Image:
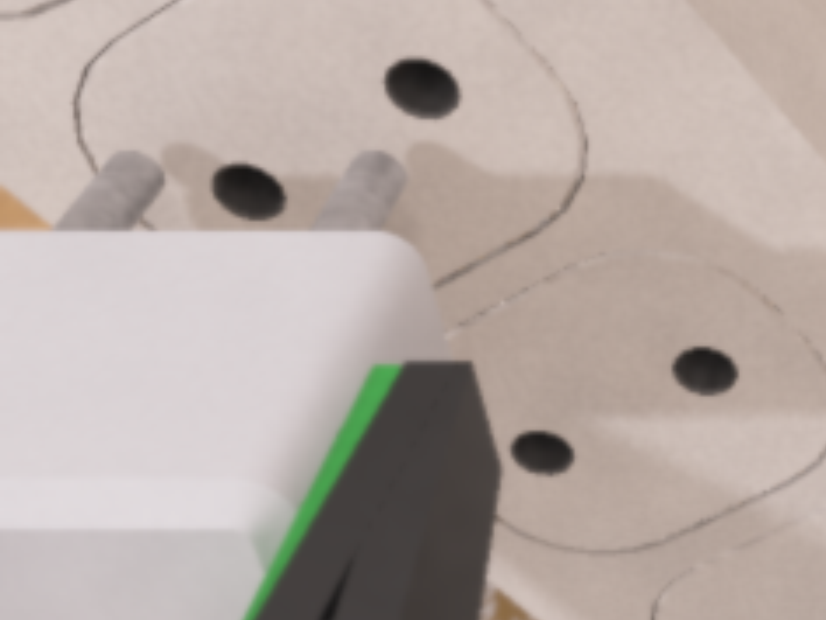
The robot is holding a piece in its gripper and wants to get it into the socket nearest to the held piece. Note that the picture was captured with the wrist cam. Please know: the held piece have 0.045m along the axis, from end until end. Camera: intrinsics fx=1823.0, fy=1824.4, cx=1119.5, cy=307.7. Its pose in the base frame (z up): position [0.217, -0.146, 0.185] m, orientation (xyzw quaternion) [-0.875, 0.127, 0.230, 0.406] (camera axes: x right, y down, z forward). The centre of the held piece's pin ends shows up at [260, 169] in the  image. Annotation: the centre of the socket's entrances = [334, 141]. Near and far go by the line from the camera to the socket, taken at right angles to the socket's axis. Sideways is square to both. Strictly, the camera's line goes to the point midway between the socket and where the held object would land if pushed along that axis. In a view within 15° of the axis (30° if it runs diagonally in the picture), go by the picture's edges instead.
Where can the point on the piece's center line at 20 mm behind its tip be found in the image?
[153, 327]
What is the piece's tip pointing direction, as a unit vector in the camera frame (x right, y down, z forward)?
[0.00, -0.61, 0.79]
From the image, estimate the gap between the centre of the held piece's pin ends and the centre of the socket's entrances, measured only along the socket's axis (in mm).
3.8
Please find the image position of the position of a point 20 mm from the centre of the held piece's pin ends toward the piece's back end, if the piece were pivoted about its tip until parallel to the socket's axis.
[166, 335]
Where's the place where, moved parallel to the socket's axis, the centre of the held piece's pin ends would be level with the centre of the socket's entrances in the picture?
[275, 142]
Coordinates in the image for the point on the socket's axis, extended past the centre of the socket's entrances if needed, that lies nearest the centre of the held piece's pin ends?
[319, 169]
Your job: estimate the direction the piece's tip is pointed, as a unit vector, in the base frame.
[0.01, 1.00, -0.05]
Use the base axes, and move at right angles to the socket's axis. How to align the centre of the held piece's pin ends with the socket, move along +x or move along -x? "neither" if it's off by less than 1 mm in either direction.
+x
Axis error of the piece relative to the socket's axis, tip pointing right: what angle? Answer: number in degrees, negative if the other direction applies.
3
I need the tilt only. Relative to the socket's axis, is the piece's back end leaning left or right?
Left
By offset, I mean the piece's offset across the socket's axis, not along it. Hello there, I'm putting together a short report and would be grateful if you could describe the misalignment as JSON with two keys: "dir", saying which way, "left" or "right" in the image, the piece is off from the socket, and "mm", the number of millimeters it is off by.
{"dir": "left", "mm": 3.7}
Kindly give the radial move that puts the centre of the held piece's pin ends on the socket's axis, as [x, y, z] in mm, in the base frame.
[4.0, 0.0, -2.4]
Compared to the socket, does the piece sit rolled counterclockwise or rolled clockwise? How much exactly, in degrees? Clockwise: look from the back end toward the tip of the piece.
30 degrees clockwise
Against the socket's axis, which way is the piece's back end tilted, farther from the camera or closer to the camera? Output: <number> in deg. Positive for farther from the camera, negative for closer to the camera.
0
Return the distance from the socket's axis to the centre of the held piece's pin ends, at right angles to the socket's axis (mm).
4.6
